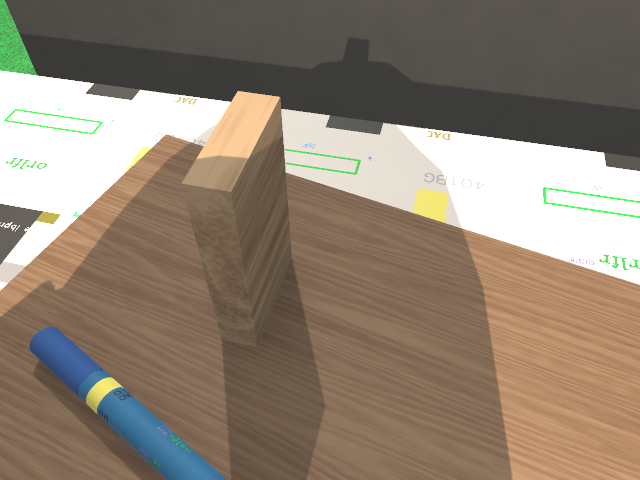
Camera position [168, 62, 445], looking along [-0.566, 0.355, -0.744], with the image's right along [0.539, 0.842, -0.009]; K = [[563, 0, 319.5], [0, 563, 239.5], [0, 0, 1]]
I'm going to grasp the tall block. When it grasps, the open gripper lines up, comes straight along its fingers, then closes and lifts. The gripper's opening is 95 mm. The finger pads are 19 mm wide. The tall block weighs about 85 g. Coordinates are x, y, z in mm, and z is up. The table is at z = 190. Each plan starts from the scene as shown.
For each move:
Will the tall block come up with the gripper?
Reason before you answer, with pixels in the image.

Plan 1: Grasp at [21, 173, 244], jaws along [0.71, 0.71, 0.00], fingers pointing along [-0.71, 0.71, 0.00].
Open fingertips: [259, 220] and [452, 250]
Their height above the table: 54 mm
Way in: a finger hits the tall block at [236, 293].
Answer: No

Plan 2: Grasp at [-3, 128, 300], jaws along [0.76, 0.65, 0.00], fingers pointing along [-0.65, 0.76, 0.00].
Open fingertips: [128, 126] and [345, 168]
Their height above the table: 110 mm
Way in: clear.
The fingers overlap it by 26 mm from their tips.
Width at the pads: 20 mm
Once gripped, the pads press on it head-on.
Weight: about 85 g
Center of mass: [248, 228]
The pads can hold that.
Answer: Yes

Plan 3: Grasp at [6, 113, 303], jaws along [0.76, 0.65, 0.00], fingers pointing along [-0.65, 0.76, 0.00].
Open fingertips: [98, 147] and [326, 193]
Their height above the table: 113 mm
Way in: clear.
The fingers overlap it by 8 mm from their tips.
Width at the pads: 20 mm
Once gripped, the pads press on it head-on.
Weight: about 85 g
Center of mass: [248, 228]
The pads can hold that.
Answer: Yes

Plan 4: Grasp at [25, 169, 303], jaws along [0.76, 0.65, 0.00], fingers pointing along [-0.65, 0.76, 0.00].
Open fingertips: [244, 125] and [475, 167]
Their height above the table: 113 mm
Way in: a finger hits the tall block at [186, 183].
Answer: No
